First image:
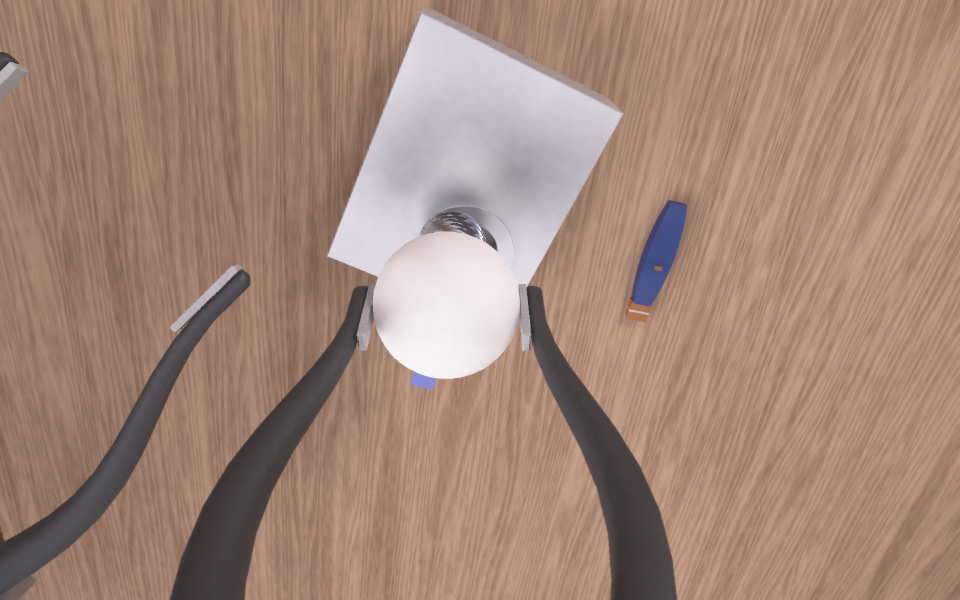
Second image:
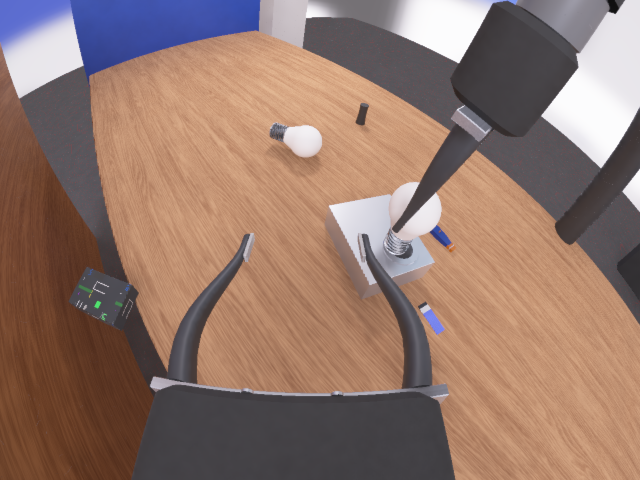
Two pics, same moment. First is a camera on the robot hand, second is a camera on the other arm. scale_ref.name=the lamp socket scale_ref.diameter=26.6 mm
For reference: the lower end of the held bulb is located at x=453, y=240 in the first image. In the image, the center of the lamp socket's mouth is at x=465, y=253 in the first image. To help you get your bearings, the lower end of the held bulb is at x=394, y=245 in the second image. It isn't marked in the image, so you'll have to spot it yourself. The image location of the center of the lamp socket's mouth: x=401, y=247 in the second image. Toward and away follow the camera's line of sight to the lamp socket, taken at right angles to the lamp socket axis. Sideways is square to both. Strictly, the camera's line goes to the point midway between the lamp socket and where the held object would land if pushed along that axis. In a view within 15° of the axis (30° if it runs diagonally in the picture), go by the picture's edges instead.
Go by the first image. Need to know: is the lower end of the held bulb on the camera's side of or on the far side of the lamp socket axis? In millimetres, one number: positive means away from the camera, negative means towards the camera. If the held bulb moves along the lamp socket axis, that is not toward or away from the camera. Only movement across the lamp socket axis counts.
-6
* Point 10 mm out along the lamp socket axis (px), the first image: x=464, y=263
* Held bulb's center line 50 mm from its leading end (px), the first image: x=447, y=297
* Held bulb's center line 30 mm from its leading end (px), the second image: x=405, y=226
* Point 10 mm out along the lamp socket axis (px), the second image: x=404, y=242
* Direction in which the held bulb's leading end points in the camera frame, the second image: [-0.13, 0.59, 0.80]
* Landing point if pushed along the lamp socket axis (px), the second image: x=394, y=246
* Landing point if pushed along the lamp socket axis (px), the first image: x=453, y=238
